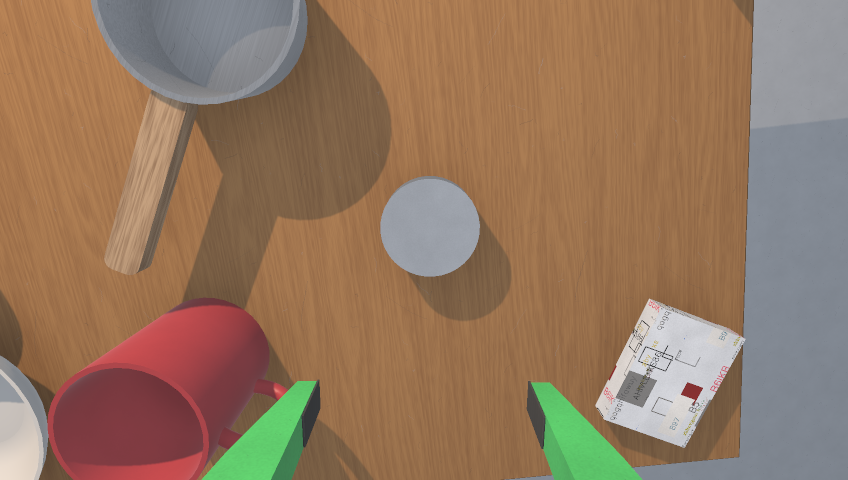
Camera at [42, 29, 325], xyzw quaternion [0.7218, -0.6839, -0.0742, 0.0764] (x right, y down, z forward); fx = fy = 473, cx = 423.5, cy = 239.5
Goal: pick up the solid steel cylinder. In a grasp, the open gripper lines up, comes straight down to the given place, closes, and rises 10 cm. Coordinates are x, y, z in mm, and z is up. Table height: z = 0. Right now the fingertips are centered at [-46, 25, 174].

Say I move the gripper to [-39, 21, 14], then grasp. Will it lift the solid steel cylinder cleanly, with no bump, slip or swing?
No
